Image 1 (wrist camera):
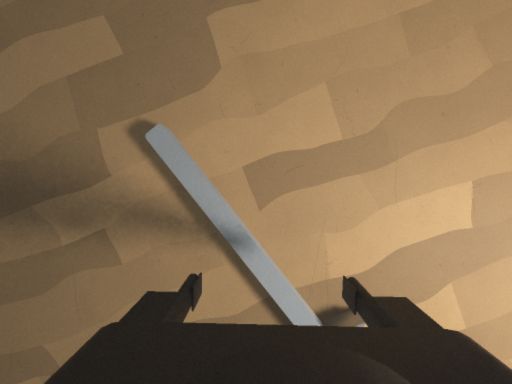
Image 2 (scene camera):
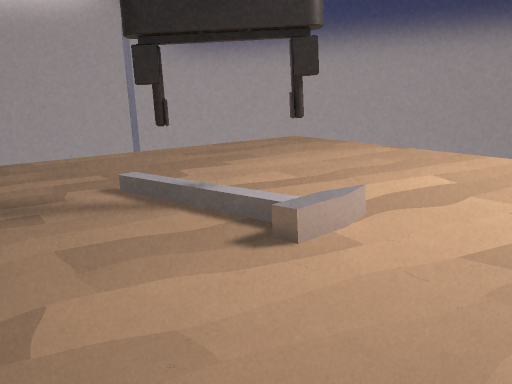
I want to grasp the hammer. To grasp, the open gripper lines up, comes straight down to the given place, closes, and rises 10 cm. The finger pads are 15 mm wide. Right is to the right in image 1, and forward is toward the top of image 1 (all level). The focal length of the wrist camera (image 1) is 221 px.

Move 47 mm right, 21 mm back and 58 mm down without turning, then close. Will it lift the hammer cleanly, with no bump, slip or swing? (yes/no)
no

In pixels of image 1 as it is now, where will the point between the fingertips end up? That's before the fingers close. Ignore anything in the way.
[318, 276]

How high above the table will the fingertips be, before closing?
7 mm

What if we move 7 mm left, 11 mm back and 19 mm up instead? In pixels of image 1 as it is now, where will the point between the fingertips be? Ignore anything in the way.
[261, 318]

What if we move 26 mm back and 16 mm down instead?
[270, 307]

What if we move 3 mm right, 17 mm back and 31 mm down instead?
[273, 286]

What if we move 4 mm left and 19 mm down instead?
[265, 272]
